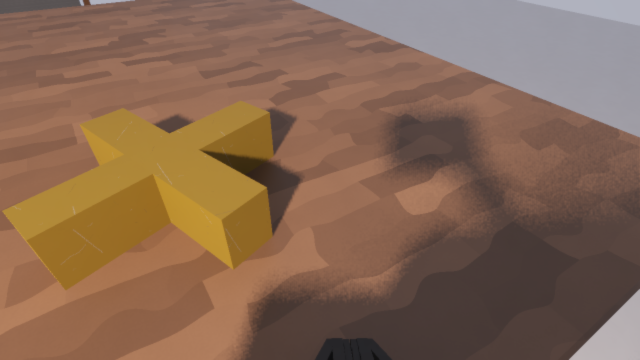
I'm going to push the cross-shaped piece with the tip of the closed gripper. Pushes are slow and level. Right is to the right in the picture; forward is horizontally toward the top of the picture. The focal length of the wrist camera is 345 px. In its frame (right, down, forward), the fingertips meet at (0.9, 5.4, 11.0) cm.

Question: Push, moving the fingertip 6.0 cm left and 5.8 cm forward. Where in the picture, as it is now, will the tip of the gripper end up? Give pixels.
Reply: (208, 219)

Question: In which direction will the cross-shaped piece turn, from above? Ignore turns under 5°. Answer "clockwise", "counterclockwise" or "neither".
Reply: neither

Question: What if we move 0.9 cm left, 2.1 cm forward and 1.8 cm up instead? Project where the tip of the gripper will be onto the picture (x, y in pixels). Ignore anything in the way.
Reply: (322, 260)

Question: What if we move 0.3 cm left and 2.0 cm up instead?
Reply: (344, 315)
